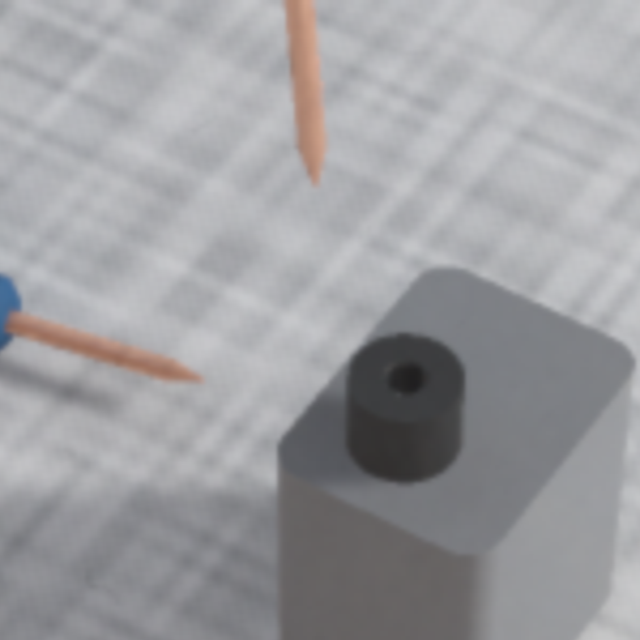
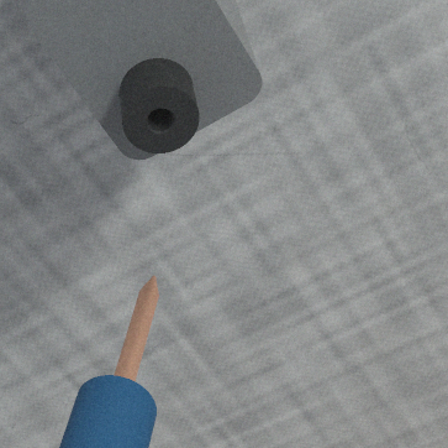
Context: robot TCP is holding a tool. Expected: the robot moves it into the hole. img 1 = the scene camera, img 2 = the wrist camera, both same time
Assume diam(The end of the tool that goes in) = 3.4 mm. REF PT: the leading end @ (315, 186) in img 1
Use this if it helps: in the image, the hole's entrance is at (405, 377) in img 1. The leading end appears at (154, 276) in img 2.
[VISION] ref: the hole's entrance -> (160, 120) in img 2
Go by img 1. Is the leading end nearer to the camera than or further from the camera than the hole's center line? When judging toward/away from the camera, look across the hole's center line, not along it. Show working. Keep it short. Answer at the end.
Img 1: leading end at (315, 186), hole at (405, 377)
Img 2: leading end at (154, 276), hole at (160, 120)
Let g be the gap along the axis, d the offset away from img 1's camera, and s the offset to the right in img 1
s ≈ -11.2 mm
In img 1 it looks 21.5 mm out along the axis: 0.68 g + 0.74 d + 0.01 s = 21.5
In img 2 it looks 25.8 mm out along the axis: 0.51 g - 0.51 d - 0.69 s = 25.8
Solving: g = 33.7 mm, d = -1.7 mm
Answer: nearer
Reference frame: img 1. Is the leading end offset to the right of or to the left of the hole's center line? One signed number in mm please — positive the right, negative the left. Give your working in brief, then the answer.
Leading end at (315, 186), hole at (405, 377)
Gap along the axis ≈ 33.8 mm
Pushed straight in, it lands at (315, 385)
Its miss has a component of 90.6 px to the left
Scale that way ≈ 8.11 px/mm
Offset = 90.6 / 8.11 = 11.2 mm
Answer: -11.2
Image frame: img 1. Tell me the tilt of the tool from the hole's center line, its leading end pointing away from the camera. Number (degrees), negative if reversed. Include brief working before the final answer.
If it were straight, the tool would be seen about 45° from end-on
It's seen about 59° from end-on
Its rear end leans 59 - 45 = 14° further from the camera, so its leading end points nearer to the camera
Answer: -14
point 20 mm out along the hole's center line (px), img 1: (409, 261)
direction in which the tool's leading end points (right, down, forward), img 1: [0.07, 0.72, 0.69]
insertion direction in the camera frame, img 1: [-0.01, 0.54, 0.84]
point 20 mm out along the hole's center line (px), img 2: (170, 178)
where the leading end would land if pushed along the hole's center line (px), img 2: (141, 169)
